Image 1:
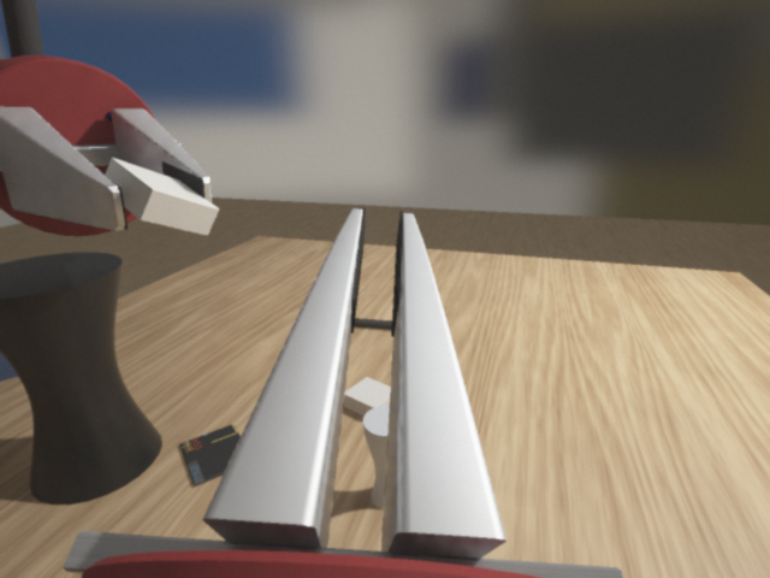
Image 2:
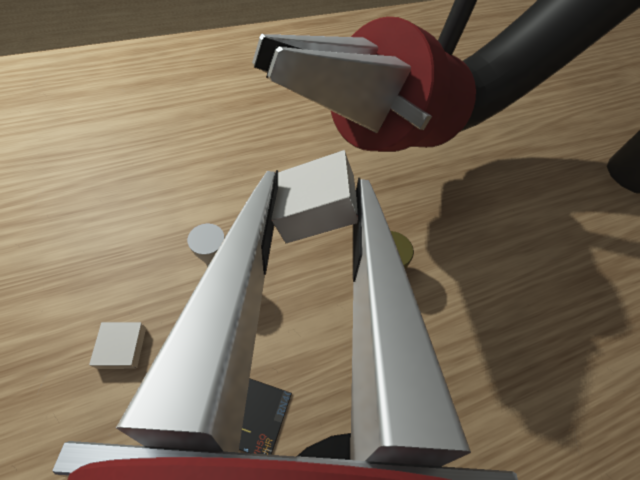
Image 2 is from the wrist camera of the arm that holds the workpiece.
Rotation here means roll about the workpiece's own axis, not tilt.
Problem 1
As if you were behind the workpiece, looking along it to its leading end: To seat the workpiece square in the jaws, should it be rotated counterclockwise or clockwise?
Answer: clockwise
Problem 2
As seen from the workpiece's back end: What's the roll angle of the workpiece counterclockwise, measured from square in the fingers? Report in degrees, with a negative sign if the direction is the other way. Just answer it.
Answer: 25
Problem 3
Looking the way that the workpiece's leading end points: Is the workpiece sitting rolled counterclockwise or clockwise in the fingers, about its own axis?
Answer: counterclockwise
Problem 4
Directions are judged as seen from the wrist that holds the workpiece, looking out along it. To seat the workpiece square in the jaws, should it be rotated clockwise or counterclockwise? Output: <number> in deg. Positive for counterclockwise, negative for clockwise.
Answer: -25
